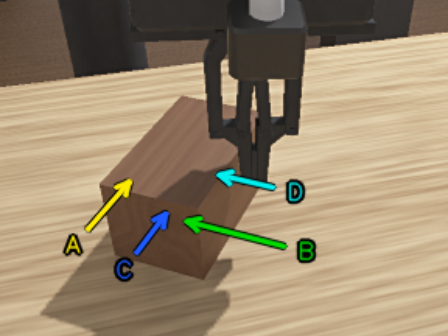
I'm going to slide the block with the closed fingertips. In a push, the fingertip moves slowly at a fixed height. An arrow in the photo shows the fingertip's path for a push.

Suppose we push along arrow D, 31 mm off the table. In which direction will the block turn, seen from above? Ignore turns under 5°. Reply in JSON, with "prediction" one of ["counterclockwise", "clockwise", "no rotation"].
{"prediction": "counterclockwise"}
